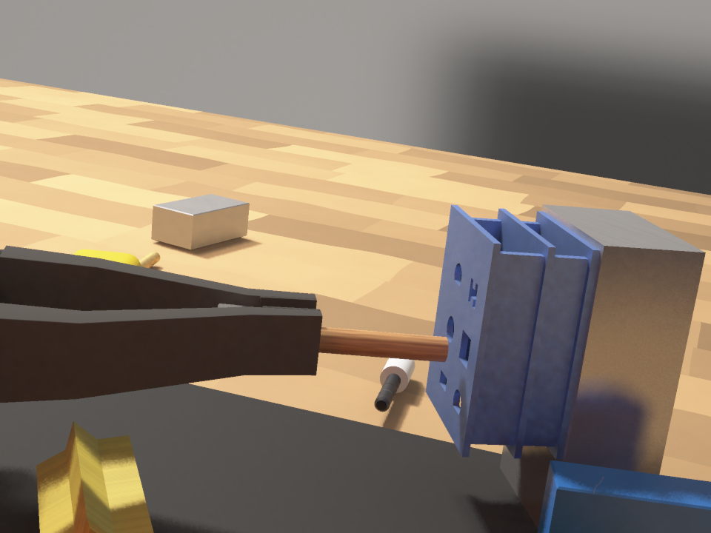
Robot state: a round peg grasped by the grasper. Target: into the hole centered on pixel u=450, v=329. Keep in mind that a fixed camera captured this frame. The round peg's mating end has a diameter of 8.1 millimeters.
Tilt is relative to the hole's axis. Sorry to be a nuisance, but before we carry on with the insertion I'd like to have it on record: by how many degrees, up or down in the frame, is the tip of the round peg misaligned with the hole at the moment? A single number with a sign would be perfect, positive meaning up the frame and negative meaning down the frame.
-2°
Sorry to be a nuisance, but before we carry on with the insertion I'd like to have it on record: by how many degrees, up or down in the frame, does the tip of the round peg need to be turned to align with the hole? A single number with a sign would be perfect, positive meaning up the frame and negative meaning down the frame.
+2°
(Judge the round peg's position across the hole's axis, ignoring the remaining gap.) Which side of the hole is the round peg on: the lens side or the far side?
the lens side
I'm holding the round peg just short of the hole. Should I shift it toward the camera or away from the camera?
I should shift it away from the camera.
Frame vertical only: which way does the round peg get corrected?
Toward the top
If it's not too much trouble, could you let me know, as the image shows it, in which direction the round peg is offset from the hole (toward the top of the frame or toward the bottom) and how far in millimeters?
Toward the bottom of the frame, 7 mm
